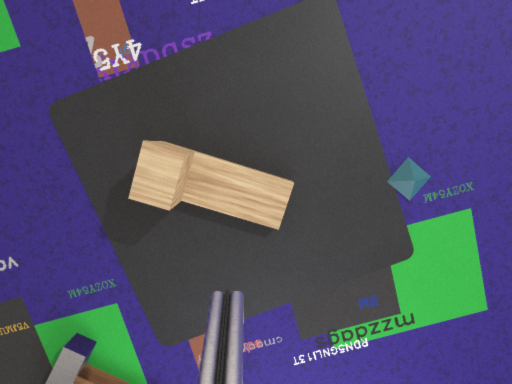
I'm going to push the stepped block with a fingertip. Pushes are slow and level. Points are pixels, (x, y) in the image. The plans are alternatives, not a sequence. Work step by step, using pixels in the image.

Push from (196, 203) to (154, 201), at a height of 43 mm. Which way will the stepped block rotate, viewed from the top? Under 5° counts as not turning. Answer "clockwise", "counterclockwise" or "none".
Center of mass: (198, 180)
Looking along the push, its line passes 18 mm left of the center of mass.
Pushing on the left turns it clockwise.
Answer: clockwise

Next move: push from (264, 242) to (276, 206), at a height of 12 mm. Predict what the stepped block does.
Center of mass: (198, 180)
Looking along the push, its line passes 81 mm right of the center of mass.
Pushing on the right turns it counterclockwise.
Answer: It slides, and turns counterclockwise by about 15° (seen from above).

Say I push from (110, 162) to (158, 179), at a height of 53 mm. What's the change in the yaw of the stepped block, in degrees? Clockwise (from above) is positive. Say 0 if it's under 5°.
Center of mass: (198, 180)
Looking along the push, its line passes 4 mm right of the center of mass.
That leaves almost no lever to turn it.
Answer: 0

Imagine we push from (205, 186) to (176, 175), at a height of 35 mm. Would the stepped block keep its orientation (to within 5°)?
Center of mass: (198, 180)
The line of the push goes through the center of mass.
That leaves almost no lever to turn it.
Answer: Yes

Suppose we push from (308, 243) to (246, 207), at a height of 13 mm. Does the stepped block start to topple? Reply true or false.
Center of mass: (198, 180)
The push is 13 mm up, and the edge of the base is 49 mm past the center of mass.
Tipping takes table friction over about 3.8, and most tables have less.
Answer: false

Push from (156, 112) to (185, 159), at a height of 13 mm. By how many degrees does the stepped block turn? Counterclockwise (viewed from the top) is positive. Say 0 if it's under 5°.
Center of mass: (198, 180)
Looking along the push, its line passes 2 mm right of the center of mass.
The fingertip meets that side 48° from head-on, so it slides along it, and the force ends up right of the center of mass.
That turns it counterclockwise.
Answer: 11
